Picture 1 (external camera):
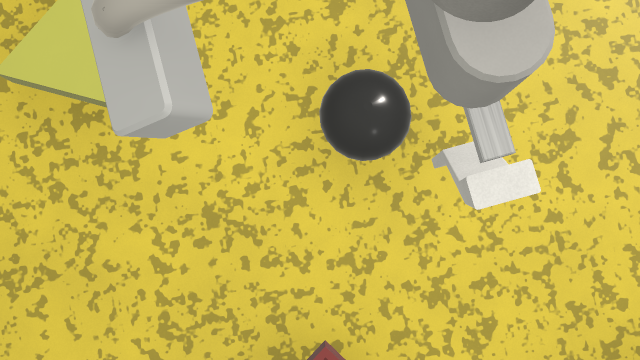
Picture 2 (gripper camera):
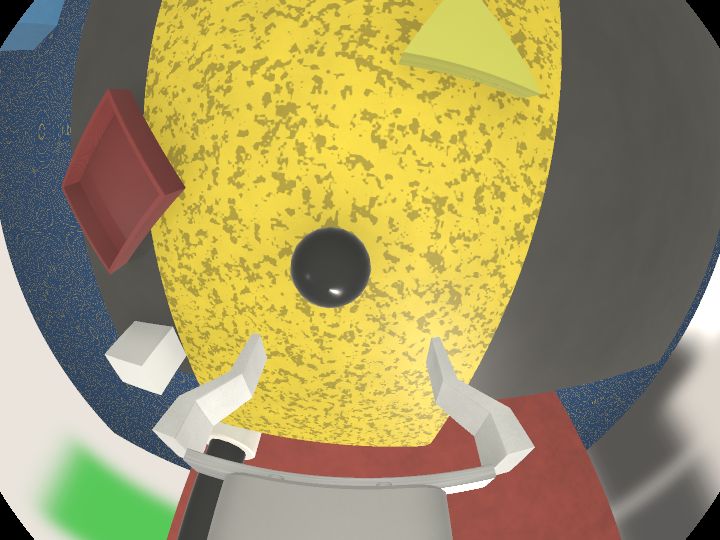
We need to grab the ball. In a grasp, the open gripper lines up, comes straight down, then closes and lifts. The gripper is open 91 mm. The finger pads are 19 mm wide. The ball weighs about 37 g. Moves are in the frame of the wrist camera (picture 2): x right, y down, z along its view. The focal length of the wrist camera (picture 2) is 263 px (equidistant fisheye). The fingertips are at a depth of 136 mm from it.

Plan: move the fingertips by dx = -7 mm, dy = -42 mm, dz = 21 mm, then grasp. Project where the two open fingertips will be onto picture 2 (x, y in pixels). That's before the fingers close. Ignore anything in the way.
(262, 271) and (410, 272)

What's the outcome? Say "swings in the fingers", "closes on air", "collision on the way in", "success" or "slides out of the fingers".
success

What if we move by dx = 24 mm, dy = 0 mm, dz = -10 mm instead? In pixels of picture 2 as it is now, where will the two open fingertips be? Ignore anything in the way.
(301, 354) and (476, 352)

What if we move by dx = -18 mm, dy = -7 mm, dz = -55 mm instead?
(176, 361) and (417, 380)

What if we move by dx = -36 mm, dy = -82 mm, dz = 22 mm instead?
(225, 212) and (361, 207)

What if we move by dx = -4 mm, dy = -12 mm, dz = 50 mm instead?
(281, 311) and (406, 313)
